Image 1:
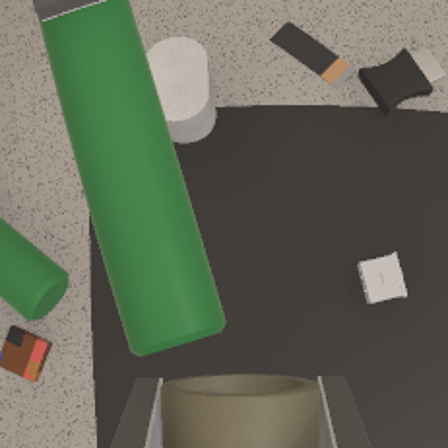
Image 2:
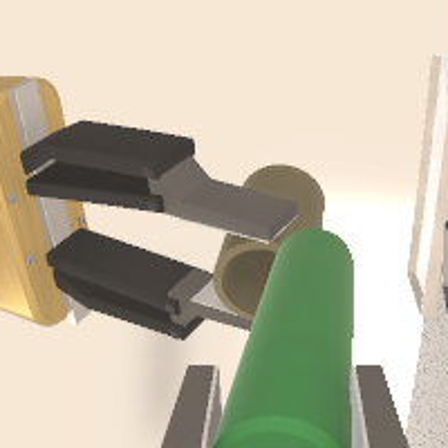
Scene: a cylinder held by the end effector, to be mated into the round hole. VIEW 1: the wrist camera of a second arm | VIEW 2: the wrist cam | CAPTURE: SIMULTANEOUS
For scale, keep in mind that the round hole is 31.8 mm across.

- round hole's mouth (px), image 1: (240, 383)
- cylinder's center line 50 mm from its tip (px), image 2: (304, 320)
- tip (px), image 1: (180, 343)
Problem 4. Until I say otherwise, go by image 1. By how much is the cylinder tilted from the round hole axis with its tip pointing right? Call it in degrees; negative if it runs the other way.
16
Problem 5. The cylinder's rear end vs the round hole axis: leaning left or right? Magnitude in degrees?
left, 16°
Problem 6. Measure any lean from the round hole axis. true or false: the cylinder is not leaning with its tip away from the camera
true
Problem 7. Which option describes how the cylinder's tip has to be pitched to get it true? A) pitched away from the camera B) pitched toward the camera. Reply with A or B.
A
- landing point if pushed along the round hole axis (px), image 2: (316, 250)
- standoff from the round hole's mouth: 8.4 mm
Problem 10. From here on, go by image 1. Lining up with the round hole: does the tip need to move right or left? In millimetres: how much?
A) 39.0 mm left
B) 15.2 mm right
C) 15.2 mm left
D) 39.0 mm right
B
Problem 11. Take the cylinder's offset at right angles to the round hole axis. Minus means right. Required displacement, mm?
-15.2 mm
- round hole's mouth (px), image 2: (262, 284)
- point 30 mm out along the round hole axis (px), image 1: (239, 258)
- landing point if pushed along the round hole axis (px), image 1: (181, 374)
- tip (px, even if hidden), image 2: (314, 263)
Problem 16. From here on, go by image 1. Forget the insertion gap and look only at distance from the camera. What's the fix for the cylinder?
Move it toward the camera.
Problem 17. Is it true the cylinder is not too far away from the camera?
No
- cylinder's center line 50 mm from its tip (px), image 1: (130, 173)
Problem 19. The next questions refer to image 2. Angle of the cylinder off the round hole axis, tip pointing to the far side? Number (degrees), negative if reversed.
16
